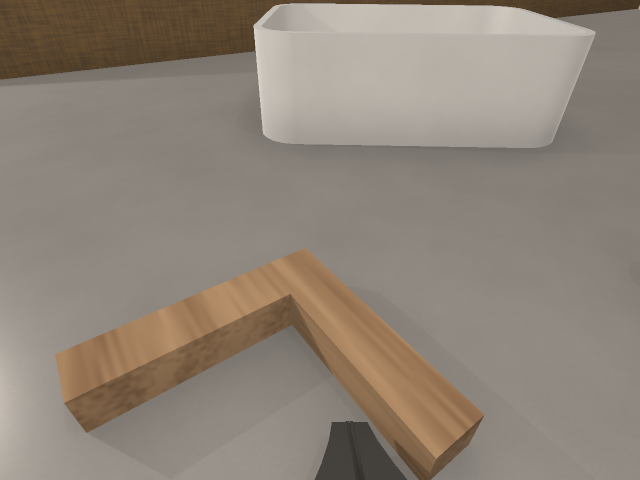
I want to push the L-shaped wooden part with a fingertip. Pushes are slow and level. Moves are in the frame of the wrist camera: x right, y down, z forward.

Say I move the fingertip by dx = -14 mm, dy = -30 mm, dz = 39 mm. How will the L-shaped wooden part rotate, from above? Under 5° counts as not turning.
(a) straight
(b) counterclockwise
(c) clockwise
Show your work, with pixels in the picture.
The push goes from (349, 437) to (306, 310).
In the picture, it goes mostly up.
The center of mass is at (277, 339). Projected to the push's height, it's at (277, 347).
The push's line passes right of the center of mass.
Pushing up, right of the center of mass, turns it counterclockwise.
Answer: b
